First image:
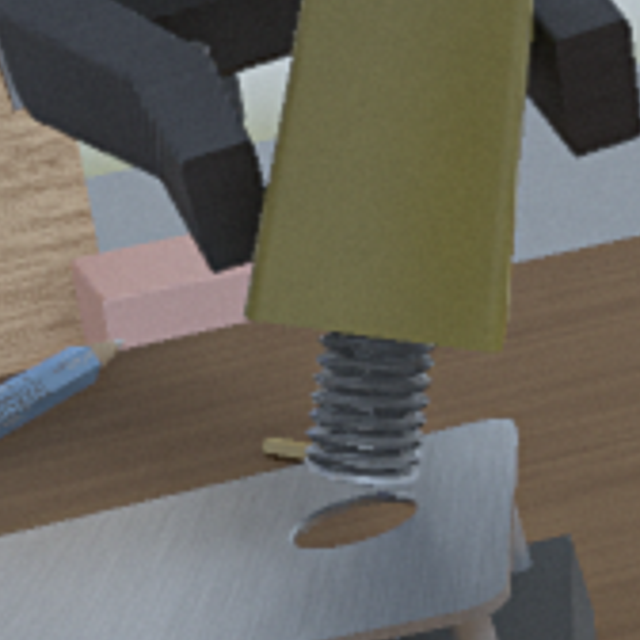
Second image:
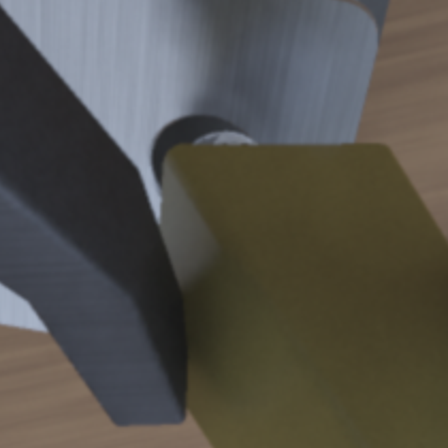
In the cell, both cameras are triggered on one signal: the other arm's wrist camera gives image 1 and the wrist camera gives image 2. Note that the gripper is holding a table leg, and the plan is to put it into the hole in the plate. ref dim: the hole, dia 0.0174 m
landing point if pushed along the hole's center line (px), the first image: [371, 509]
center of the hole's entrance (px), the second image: [206, 169]
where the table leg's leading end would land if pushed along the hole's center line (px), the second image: [222, 158]

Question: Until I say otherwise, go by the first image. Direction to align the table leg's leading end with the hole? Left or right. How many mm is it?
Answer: left, 2.6 mm
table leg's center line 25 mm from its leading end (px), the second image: [276, 269]

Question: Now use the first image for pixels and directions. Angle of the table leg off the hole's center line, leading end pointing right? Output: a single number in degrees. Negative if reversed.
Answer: -23
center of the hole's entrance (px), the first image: [354, 519]

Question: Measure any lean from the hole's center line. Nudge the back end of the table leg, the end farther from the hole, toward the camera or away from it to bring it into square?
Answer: Toward the camera

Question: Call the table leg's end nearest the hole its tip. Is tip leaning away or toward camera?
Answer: toward
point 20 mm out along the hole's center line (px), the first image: [312, 382]

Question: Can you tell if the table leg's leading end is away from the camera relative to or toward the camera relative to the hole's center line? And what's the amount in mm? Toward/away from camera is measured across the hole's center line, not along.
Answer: away, 2.0 mm

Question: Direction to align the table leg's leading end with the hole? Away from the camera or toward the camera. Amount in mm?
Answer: toward, 2.0 mm
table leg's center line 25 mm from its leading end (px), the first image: [384, 290]
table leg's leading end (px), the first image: [360, 472]
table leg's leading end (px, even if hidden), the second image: [219, 179]

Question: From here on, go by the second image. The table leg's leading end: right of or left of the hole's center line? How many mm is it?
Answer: right, 2.2 mm

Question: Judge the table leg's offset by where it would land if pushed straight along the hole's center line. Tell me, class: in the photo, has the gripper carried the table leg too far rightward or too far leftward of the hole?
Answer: It has carried it too far rightward.

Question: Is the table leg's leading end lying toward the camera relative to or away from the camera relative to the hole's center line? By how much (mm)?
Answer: toward, 2.4 mm

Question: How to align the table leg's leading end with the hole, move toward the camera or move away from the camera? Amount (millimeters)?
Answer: away, 2.4 mm
